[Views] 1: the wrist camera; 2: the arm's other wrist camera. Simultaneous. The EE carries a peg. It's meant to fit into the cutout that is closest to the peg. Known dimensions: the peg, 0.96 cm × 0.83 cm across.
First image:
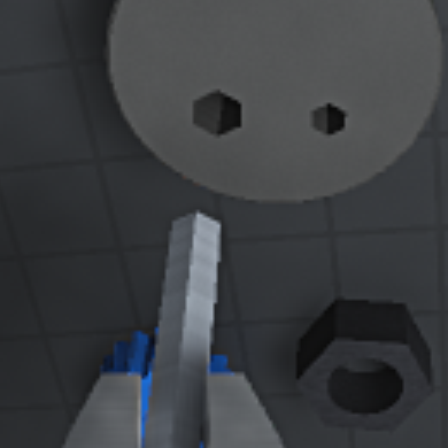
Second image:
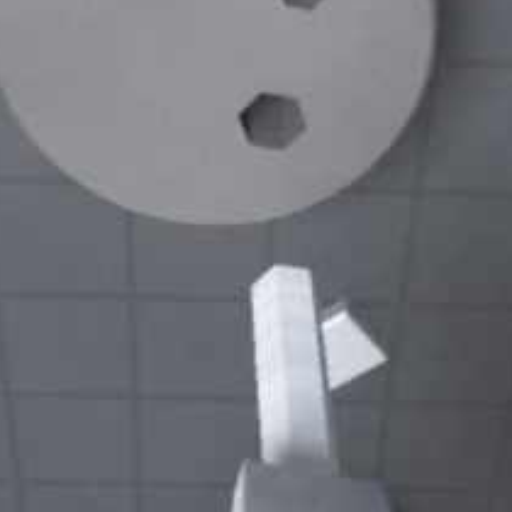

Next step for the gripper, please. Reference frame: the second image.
Swing the peg's tail end 2° left, pivoting on its tip. Move the peg 1 mm left and 1 mm to the near side. Then guide it straight in.
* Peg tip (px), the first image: (196, 233)
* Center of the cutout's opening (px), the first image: (217, 113)
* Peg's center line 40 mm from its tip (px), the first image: (178, 393)
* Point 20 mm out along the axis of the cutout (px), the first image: (209, 165)
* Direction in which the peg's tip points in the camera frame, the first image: [0.08, -0.72, 0.69]
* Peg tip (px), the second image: (285, 291)
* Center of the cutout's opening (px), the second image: (272, 121)
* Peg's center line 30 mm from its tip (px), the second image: (299, 441)
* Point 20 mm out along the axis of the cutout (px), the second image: (274, 198)
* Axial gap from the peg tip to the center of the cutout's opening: 41 mm
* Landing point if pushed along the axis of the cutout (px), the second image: (280, 126)
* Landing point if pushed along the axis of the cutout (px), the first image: (214, 119)
